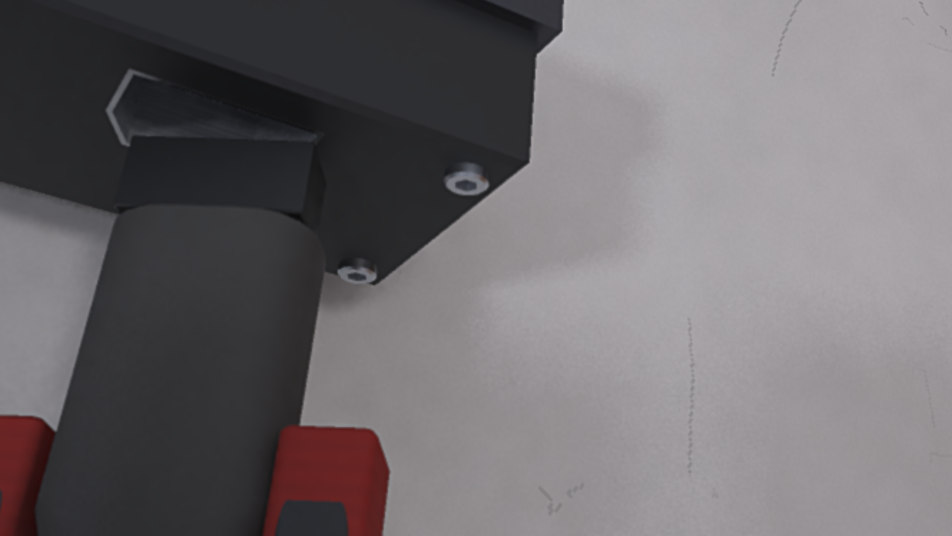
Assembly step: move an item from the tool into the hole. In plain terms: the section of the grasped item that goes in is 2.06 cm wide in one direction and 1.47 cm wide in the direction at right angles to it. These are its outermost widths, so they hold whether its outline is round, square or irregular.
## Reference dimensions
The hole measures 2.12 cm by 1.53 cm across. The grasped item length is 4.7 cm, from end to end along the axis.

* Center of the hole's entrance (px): (207, 134)
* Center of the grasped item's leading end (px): (237, 171)
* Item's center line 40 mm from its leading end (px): (164, 513)
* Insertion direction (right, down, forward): [0.04, -0.86, 0.52]
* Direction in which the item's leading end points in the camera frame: [0.03, -0.84, 0.55]
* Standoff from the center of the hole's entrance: 2.7 mm
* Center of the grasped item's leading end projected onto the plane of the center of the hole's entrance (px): (241, 152)
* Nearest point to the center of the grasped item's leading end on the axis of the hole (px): (203, 154)
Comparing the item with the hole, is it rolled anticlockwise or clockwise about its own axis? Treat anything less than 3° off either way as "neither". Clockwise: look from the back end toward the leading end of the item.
Anticlockwise
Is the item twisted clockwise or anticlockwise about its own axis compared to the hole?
Anticlockwise
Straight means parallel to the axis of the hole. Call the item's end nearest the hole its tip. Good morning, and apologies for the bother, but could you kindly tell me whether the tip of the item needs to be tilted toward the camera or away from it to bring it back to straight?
Toward
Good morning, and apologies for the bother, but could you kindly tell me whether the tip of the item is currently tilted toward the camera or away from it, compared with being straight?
Away
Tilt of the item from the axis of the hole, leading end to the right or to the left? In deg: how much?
0°
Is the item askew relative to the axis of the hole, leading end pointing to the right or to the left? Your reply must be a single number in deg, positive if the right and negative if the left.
0
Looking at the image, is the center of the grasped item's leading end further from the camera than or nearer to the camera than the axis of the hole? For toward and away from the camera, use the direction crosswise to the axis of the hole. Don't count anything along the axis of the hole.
Further
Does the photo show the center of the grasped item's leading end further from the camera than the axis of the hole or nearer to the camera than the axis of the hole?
Further
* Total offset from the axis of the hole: 5.0 mm
